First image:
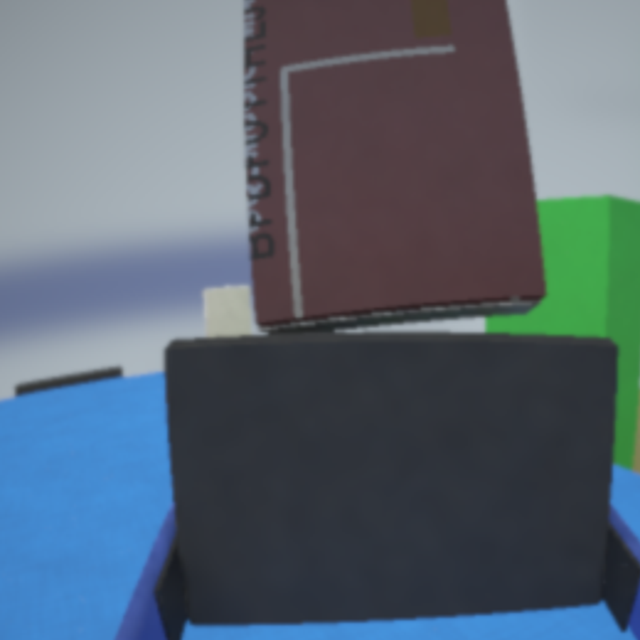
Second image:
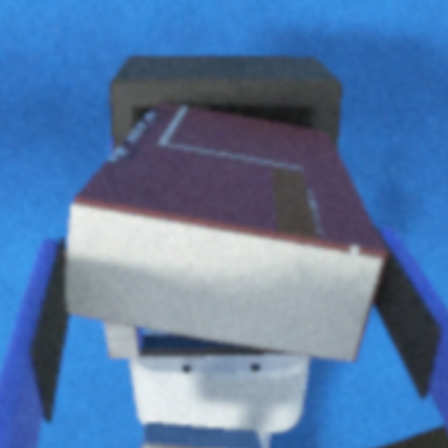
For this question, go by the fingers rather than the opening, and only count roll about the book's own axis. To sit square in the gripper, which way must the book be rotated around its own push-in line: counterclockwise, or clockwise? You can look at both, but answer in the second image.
It must be rotated counterclockwise, by 10 degrees.
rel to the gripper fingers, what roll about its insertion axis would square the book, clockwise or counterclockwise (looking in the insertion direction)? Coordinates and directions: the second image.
counterclockwise
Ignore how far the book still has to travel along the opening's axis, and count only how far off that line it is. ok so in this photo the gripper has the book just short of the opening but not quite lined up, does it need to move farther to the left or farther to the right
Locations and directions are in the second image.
farther to the left
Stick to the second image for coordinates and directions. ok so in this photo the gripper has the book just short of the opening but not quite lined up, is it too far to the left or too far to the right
too far to the right
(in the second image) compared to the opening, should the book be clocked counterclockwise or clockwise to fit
counterclockwise
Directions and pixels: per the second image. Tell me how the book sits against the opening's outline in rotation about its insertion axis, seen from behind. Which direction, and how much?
Clockwise, 9 degrees
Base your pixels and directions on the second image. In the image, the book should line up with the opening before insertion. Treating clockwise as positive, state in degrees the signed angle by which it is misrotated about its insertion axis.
+9°
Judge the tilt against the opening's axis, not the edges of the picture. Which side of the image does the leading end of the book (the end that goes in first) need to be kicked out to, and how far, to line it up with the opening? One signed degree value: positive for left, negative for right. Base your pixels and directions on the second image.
4°
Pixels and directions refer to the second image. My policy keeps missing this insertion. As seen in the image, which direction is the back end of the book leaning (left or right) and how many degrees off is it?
Left, 4 degrees
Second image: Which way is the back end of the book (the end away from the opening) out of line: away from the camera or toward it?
Toward it
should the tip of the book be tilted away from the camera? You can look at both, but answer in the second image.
no
